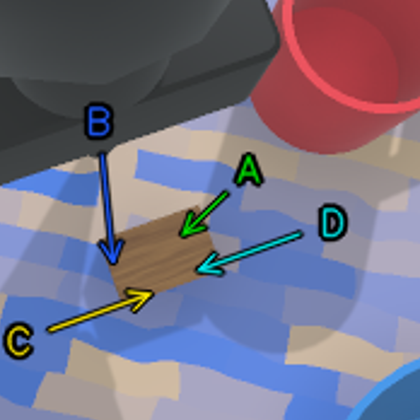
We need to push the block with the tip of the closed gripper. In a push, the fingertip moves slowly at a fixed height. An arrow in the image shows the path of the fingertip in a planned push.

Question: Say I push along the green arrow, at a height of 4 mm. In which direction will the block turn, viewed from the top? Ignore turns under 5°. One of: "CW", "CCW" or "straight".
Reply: straight
